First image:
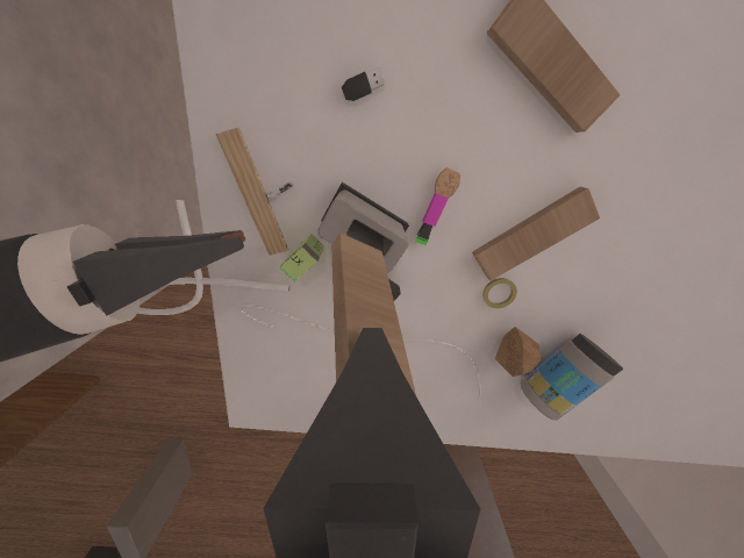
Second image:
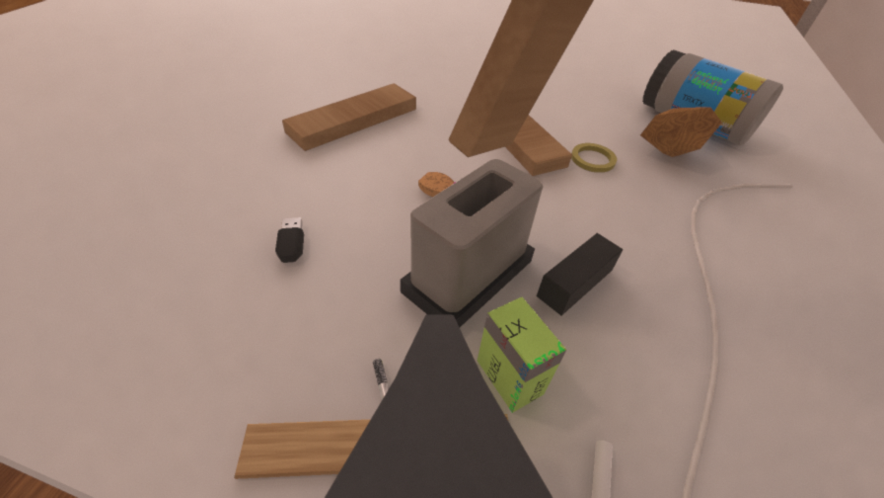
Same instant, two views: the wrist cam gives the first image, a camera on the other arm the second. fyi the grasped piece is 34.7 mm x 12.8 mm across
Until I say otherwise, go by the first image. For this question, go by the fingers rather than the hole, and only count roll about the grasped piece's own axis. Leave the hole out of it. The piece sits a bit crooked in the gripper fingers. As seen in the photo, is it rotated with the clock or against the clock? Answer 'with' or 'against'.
with

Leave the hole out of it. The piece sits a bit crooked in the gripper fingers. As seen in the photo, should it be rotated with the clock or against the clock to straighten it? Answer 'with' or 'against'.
against

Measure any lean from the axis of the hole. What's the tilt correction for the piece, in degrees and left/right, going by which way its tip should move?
8.9° right

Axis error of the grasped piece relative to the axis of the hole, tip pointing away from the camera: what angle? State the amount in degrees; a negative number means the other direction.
-17.4

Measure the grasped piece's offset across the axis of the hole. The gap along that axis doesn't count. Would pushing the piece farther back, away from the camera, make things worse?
No

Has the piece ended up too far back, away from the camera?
No
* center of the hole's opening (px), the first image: (369, 238)
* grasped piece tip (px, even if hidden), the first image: (357, 247)
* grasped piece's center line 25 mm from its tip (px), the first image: (360, 271)
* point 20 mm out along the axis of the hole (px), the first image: (369, 246)
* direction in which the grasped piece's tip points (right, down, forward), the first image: [-0.12, -0.68, 0.73]
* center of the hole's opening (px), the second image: (481, 191)
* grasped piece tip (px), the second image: (480, 144)
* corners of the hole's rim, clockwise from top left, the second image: (445, 201), (492, 170), (515, 182), (469, 216)
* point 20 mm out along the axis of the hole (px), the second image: (486, 158)
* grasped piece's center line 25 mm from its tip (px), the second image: (507, 92)
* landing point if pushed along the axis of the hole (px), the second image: (472, 201)
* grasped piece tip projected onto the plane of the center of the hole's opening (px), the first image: (359, 234)
